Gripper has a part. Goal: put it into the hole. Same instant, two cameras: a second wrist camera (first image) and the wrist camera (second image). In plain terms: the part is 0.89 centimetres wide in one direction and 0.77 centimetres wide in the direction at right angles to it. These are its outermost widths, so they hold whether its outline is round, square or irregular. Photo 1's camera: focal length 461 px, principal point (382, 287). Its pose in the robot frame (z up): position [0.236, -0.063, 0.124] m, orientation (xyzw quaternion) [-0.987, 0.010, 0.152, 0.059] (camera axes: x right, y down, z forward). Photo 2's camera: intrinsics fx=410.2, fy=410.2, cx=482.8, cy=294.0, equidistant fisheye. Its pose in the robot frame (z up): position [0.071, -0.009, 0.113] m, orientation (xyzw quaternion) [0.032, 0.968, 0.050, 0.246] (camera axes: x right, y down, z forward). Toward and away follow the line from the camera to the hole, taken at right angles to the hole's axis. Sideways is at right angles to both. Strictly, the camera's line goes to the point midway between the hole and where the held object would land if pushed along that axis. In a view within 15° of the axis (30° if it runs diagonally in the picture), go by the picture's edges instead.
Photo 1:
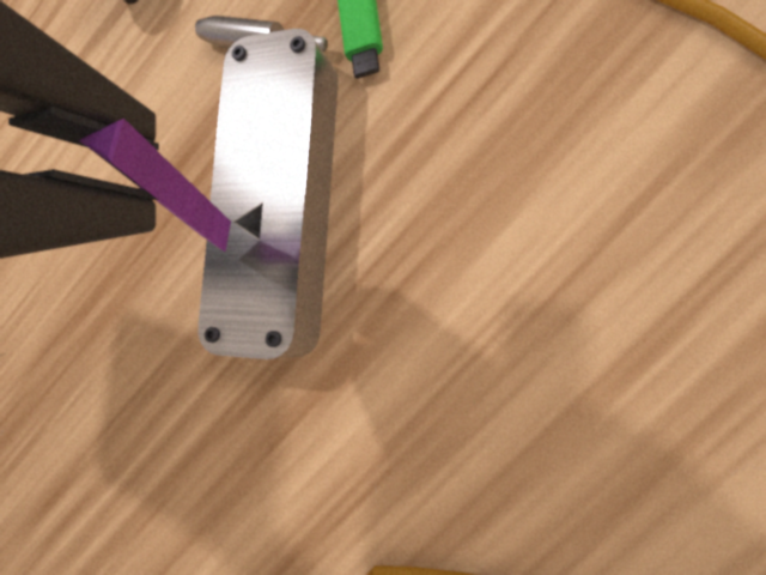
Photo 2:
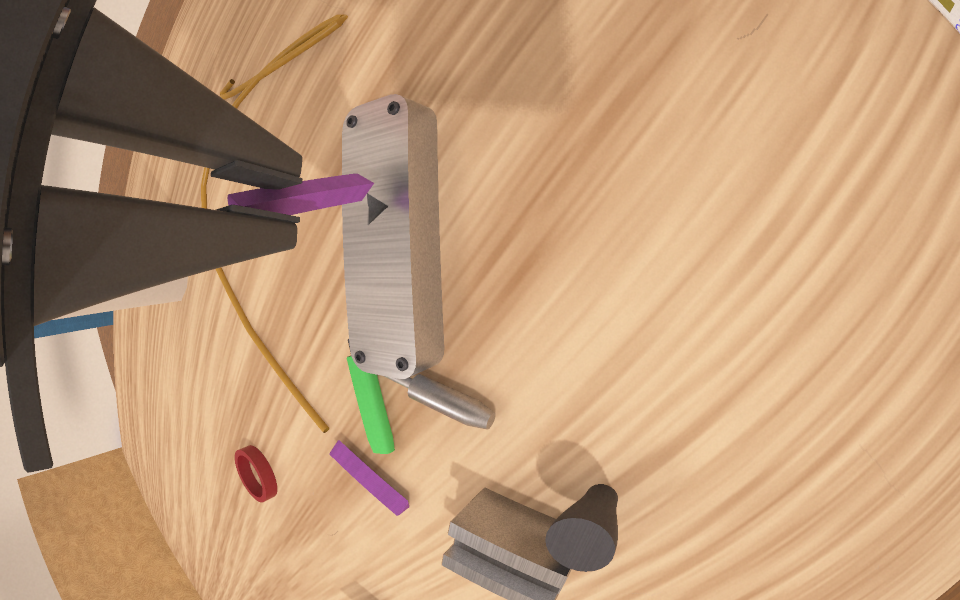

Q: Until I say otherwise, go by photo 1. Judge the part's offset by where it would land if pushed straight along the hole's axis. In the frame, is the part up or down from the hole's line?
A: It's down from the line in the frame.
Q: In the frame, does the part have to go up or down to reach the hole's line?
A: It has to go up in the frame.
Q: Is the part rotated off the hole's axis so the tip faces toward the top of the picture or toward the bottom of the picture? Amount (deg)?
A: 13° down
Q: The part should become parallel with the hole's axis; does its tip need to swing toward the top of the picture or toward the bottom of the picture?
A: Up
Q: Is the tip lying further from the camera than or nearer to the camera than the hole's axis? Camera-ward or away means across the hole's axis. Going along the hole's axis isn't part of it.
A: Further
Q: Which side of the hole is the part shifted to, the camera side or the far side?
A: The far side, 1.6 mm.
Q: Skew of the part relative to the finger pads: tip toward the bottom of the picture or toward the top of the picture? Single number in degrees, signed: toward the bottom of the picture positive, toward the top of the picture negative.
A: 17
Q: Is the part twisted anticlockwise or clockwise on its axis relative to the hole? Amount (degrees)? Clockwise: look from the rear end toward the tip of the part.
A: 1° anticlockwise
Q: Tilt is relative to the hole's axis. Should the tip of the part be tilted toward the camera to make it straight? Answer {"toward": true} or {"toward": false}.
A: {"toward": true}
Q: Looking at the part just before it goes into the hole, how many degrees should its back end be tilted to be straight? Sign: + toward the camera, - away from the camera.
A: -5°
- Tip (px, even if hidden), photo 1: (220, 237)
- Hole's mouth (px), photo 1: (251, 221)
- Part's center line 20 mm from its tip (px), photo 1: (178, 202)
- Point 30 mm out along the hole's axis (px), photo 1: (173, 187)
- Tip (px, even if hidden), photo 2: (365, 185)
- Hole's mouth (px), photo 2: (374, 208)
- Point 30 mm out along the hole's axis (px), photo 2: (300, 203)
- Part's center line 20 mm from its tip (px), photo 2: (310, 194)
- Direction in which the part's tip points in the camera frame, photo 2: [0.58, -0.29, 0.76]
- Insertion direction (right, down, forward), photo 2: [0.47, -0.11, 0.87]
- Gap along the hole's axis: 7.8 mm
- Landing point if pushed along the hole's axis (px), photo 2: (382, 187)
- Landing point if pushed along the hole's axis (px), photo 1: (238, 243)
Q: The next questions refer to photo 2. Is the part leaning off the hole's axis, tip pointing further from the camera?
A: No
